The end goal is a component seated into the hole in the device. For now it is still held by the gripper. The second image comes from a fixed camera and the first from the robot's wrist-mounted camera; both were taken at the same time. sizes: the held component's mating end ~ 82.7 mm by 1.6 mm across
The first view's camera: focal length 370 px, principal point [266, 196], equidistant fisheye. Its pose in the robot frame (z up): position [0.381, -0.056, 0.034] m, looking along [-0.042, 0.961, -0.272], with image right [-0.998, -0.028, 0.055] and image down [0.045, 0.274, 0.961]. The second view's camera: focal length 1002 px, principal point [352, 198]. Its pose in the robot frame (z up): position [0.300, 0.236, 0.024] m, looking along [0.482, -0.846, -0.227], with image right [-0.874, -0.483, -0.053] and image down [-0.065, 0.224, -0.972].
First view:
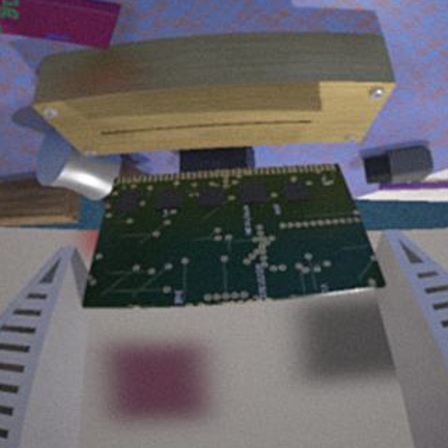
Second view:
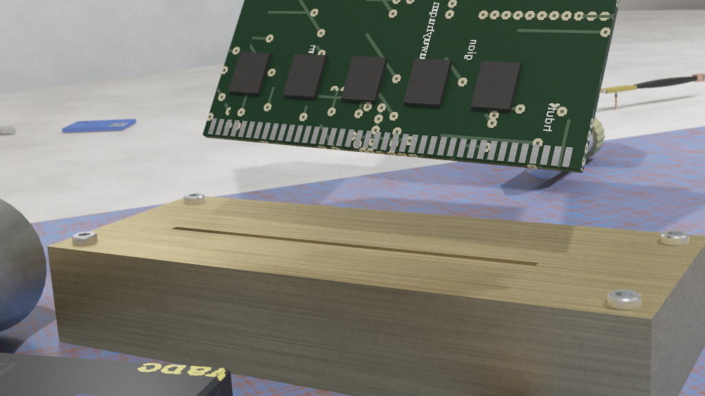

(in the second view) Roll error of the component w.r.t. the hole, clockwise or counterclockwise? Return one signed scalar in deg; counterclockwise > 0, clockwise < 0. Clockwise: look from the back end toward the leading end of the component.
-2
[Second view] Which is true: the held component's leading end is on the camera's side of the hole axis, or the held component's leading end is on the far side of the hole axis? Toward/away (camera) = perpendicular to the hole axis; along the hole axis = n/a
camera's side
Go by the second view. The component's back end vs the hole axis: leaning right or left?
right
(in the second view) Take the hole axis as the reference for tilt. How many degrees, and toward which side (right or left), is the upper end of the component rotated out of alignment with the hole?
18° to the right
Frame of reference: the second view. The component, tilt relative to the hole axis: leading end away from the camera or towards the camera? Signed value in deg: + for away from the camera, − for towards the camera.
-27
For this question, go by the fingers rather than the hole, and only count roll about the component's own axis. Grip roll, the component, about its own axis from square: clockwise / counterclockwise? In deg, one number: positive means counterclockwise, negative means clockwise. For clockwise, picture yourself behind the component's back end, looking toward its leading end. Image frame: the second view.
1
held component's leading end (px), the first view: [226, 171]
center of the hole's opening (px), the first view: [202, 125]
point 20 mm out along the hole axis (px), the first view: [202, 175]
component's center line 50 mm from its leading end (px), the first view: [232, 288]
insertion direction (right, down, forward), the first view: [-0.06, -0.96, 0.27]
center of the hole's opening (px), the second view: [337, 244]
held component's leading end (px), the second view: [372, 152]
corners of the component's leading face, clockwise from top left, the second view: [209, 135], [569, 169], [572, 172], [213, 138]
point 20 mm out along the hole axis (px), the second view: [331, 146]
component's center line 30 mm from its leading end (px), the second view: [409, 12]
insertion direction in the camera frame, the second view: [0.05, 0.97, 0.23]
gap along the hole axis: 19.0 mm
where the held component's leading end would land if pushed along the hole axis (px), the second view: [377, 247]
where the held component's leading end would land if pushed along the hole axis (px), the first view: [225, 123]
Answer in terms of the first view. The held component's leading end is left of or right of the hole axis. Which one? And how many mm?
right, 8.6 mm
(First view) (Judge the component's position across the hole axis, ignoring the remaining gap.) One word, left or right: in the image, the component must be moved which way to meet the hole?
left
